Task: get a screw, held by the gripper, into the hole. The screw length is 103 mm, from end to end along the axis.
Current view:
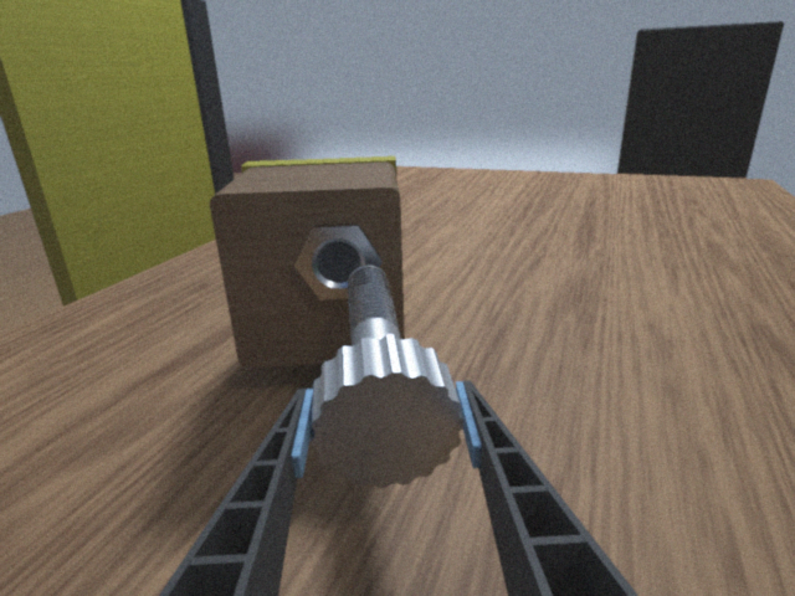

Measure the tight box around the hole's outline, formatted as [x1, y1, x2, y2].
[315, 242, 360, 284]
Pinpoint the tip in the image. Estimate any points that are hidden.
[367, 282]
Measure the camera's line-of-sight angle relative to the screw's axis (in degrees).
28 degrees
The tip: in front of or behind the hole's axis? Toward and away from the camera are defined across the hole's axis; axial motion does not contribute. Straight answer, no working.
Behind
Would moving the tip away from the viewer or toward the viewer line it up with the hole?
Toward
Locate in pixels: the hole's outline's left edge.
[315, 261]
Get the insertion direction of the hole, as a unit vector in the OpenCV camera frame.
[-0.04, -0.41, 0.91]
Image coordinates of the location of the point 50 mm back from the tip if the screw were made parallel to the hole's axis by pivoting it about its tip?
[366, 330]
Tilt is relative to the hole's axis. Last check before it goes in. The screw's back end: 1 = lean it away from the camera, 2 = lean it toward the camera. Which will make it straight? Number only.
2
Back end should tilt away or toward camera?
toward
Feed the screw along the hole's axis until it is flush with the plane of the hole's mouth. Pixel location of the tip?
[368, 280]
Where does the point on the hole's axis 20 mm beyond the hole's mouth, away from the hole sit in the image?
[335, 279]
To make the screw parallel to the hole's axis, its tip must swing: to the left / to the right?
Right
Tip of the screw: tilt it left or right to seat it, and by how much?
Right by 5°
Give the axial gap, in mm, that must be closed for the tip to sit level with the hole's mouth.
2.9 mm
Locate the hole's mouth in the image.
[338, 263]
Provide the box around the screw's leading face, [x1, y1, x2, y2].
[349, 265, 386, 298]
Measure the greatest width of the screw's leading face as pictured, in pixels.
37 px
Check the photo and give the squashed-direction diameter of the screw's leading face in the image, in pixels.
33 px
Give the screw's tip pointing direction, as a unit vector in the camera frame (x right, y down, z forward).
[-0.11, -0.48, 0.87]
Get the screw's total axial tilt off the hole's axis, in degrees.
7 degrees
